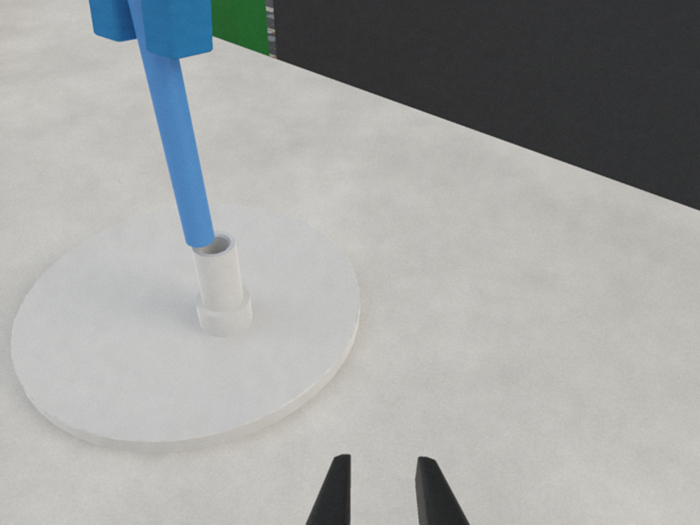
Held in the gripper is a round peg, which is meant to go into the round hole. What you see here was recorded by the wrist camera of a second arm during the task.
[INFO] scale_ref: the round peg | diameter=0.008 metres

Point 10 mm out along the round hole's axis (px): (208, 214)
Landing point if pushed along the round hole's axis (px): (201, 247)
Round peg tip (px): (200, 240)
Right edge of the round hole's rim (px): (228, 241)
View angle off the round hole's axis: 53°
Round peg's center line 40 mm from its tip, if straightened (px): (175, 103)

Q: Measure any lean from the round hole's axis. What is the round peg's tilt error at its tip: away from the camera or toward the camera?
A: The tip is off by 2° toward the camera.

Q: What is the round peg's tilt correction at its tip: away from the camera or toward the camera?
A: The tip needs 2° away from the camera.
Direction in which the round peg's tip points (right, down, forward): [0.02, 0.79, 0.61]
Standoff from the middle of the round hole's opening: 2.6 mm
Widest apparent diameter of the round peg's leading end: 26 px
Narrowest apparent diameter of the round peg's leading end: 14 px
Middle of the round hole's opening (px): (213, 243)

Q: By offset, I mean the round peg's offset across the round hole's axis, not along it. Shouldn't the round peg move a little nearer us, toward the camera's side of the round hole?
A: No

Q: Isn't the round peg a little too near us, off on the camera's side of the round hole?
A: Yes
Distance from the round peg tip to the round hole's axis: 3.5 mm
